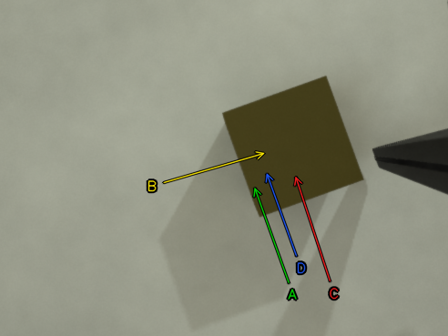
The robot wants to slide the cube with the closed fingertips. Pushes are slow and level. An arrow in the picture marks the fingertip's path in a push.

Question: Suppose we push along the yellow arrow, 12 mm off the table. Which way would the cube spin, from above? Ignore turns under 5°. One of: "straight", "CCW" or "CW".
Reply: straight
